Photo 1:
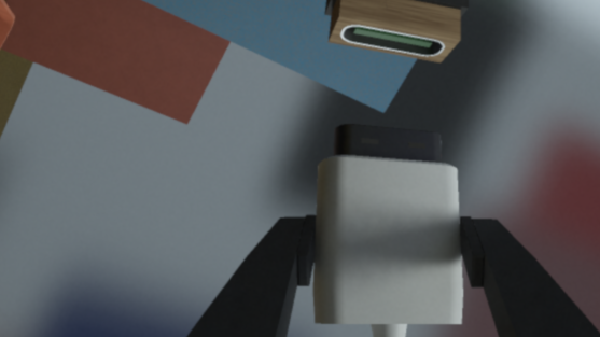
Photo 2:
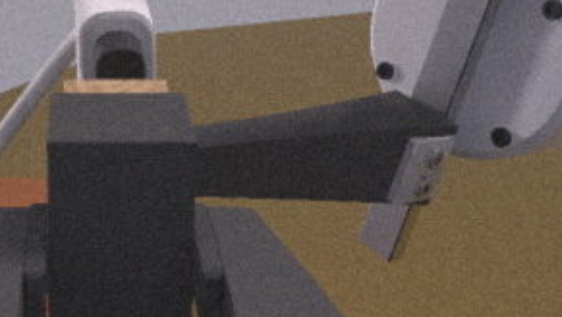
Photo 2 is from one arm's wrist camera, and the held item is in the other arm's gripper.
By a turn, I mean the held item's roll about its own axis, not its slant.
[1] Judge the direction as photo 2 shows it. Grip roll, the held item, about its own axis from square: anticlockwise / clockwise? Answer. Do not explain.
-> anticlockwise
